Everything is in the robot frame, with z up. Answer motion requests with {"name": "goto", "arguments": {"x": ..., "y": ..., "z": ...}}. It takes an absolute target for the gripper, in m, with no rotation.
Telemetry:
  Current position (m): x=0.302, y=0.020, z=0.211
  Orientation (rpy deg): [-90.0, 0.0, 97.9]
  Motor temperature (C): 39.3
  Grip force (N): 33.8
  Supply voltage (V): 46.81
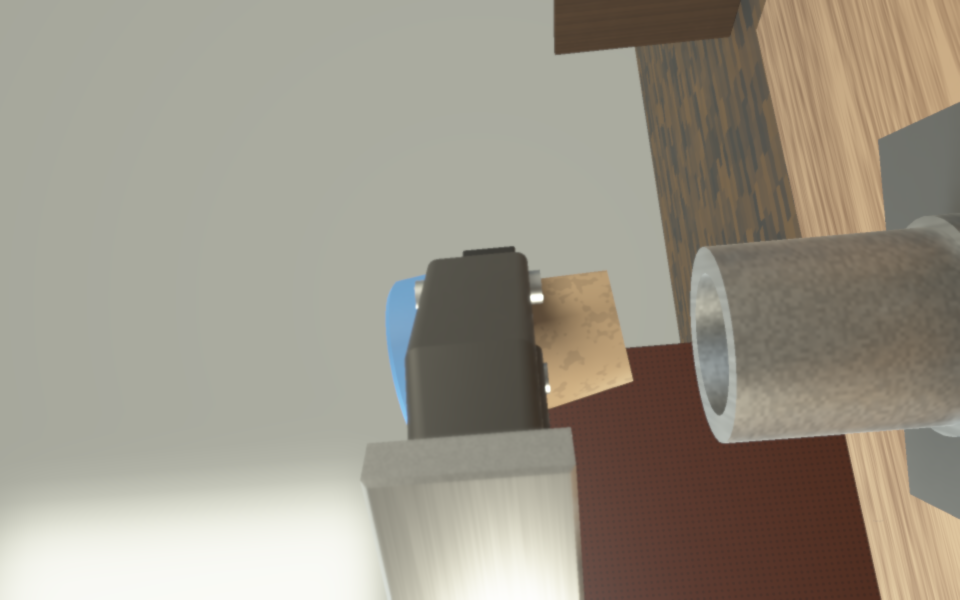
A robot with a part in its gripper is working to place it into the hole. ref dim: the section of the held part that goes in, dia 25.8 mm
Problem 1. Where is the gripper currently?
x=0.302, y=0.020, z=0.211
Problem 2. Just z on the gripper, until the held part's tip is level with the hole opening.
{"name": "goto", "arguments": {"x": 0.302, "y": 0.020, "z": 0.195}}
